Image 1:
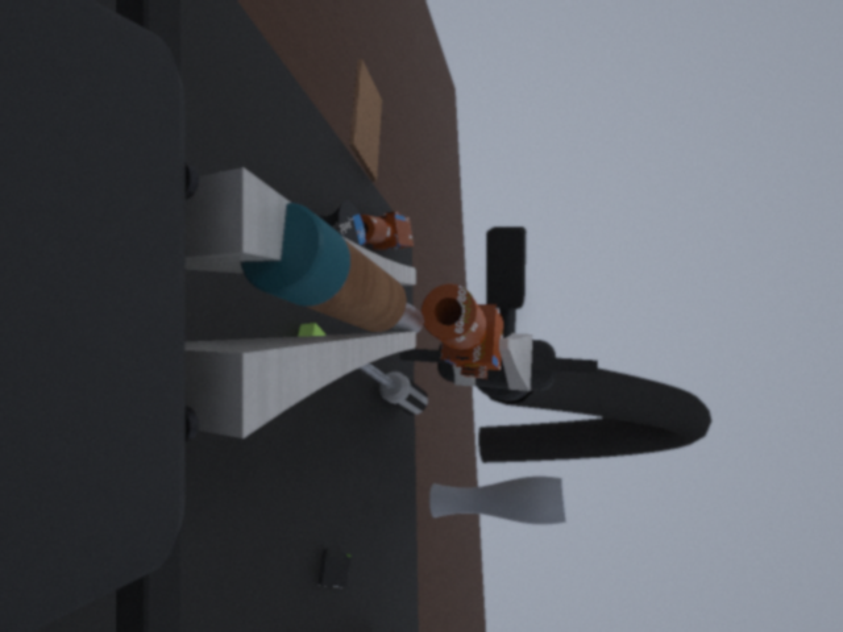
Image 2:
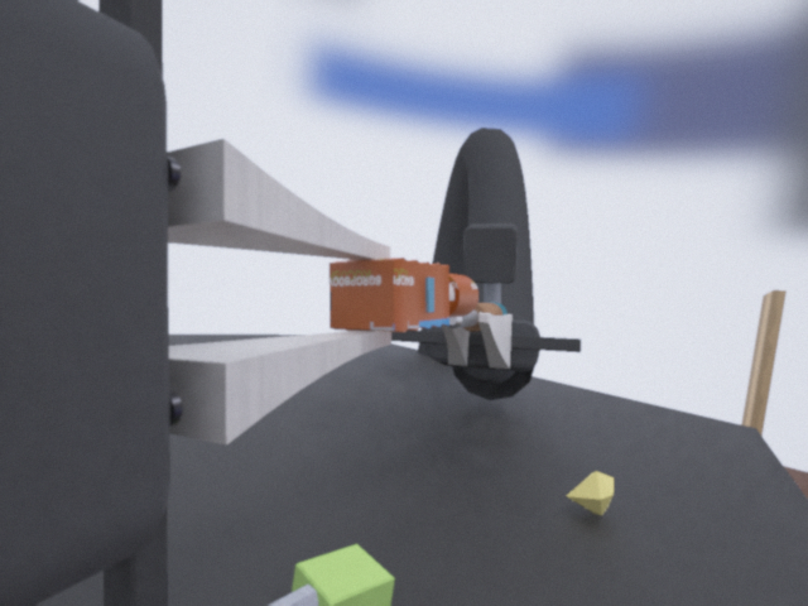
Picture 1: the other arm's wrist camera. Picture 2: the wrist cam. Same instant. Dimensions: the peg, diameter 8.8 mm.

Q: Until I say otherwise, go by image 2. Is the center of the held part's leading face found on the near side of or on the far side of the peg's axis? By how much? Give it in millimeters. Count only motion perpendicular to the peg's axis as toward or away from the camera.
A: 5.1 mm to the near side
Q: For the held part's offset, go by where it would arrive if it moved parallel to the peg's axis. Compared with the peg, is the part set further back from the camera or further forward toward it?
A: Further forward
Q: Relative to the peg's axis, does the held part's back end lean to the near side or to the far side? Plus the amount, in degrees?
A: 1 degree to the far side
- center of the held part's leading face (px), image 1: (448, 311)
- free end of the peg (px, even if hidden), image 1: (412, 322)
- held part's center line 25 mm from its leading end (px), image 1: (461, 324)
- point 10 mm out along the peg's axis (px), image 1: (420, 326)
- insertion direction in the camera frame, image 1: [-0.25, -0.18, -0.95]
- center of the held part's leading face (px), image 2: (458, 296)
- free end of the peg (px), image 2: (452, 319)
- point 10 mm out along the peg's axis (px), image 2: (444, 320)
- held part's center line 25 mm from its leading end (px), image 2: (437, 295)
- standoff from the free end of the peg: 3.5 mm
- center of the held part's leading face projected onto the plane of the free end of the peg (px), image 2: (461, 296)
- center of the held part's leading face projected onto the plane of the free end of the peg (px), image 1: (446, 309)
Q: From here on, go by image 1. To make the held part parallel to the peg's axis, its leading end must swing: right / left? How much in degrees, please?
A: 1 degree left
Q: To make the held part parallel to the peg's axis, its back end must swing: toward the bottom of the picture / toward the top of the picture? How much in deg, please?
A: 1 degree up
